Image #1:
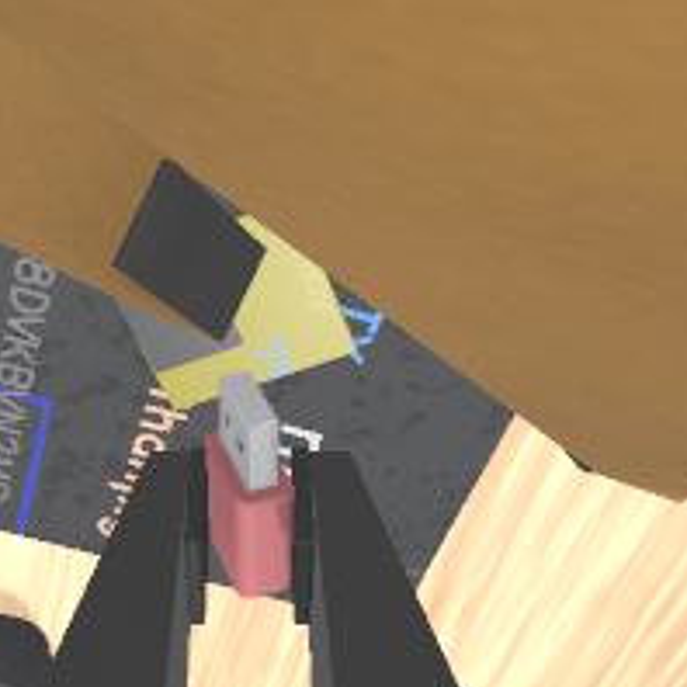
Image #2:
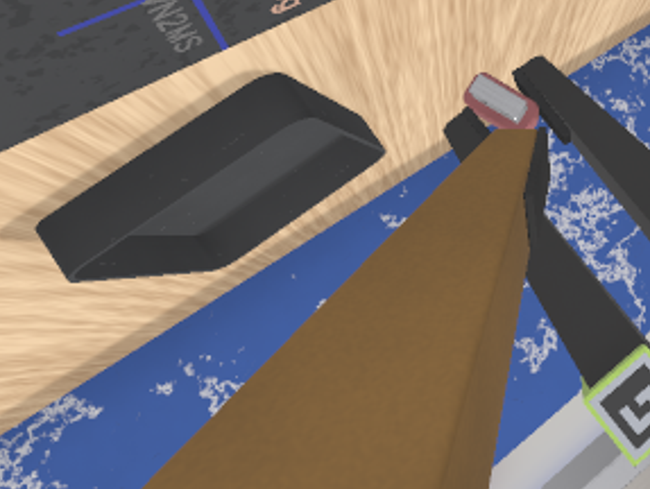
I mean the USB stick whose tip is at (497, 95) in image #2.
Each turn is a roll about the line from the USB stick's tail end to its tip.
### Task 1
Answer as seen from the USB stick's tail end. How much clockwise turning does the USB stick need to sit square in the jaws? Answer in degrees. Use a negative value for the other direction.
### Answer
-20

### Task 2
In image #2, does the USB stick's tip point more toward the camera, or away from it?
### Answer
Toward
